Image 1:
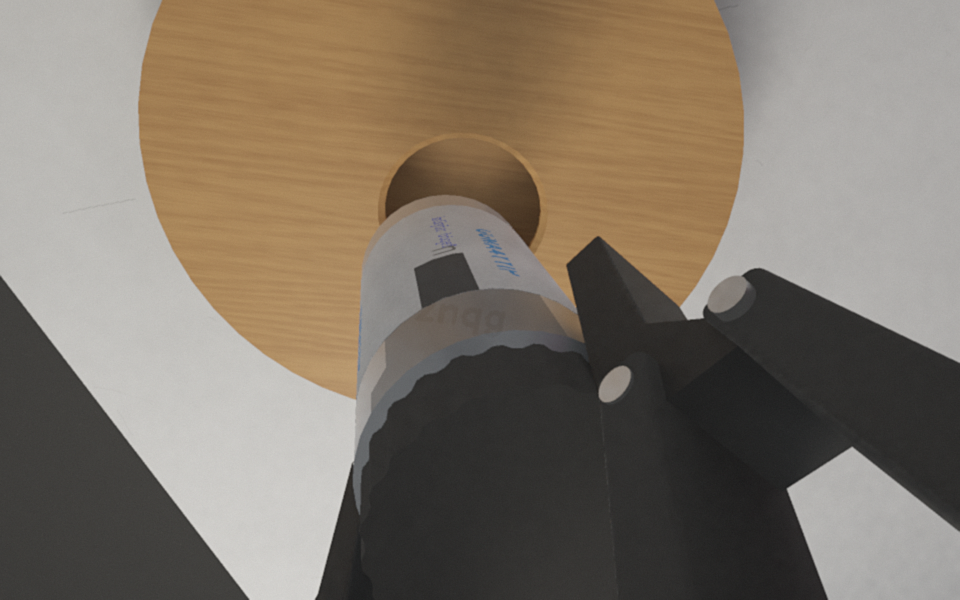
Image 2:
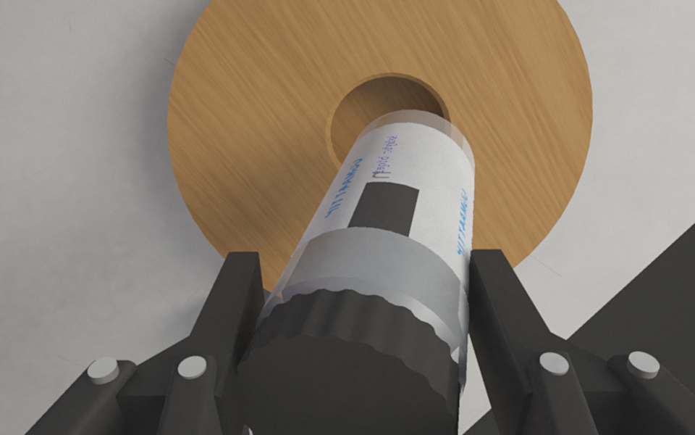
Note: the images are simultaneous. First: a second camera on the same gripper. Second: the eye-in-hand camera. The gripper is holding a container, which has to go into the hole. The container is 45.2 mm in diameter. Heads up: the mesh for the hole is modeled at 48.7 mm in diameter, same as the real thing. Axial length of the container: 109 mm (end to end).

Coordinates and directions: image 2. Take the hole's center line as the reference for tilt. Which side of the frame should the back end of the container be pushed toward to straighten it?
Right

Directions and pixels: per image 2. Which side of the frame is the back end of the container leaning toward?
Left

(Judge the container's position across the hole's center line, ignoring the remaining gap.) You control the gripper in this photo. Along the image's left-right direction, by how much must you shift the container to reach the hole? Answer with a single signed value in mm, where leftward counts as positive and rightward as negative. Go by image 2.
+6 mm

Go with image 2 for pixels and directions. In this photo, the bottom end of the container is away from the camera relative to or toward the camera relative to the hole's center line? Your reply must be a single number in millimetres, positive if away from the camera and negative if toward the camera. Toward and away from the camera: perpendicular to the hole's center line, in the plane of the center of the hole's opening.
2

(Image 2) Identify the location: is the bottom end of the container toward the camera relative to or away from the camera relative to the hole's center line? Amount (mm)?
Away, 2 mm

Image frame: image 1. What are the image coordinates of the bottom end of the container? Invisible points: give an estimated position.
x=444, y=274

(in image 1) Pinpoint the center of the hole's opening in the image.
x=462, y=216

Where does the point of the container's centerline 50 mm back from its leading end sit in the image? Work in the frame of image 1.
x=468, y=348

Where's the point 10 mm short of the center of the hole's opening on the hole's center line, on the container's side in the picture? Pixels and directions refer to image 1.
x=462, y=229

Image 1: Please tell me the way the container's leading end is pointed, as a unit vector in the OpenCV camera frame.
[-0.15, -0.34, 0.93]

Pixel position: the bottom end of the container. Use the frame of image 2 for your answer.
x=411, y=167

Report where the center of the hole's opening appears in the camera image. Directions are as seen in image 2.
x=388, y=135

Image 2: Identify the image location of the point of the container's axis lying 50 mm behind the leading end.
x=390, y=242

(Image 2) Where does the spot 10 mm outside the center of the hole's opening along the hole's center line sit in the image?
x=390, y=145

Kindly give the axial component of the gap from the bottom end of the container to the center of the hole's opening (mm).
30 mm

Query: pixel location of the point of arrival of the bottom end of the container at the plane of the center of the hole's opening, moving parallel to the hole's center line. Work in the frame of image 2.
x=403, y=136

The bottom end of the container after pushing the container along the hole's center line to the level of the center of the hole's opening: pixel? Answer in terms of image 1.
x=448, y=229
